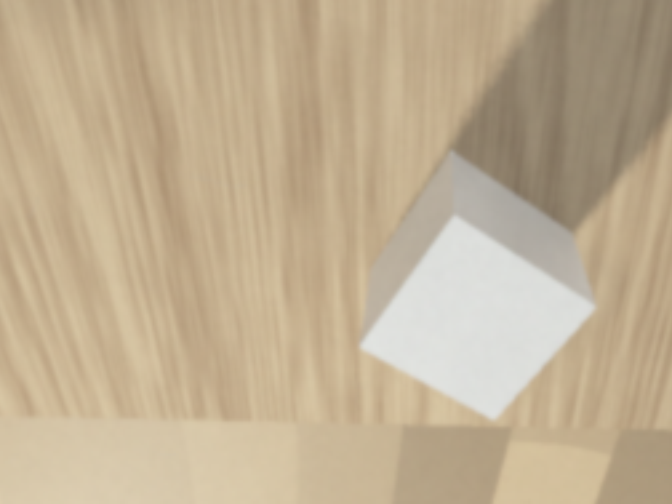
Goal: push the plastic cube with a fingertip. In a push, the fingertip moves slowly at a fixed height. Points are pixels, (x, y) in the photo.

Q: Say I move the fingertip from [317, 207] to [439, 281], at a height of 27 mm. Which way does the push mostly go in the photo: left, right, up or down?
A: right

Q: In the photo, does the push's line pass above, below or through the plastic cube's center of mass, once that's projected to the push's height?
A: Through it

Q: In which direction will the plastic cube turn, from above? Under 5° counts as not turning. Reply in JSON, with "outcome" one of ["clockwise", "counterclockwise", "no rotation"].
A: {"outcome": "no rotation"}
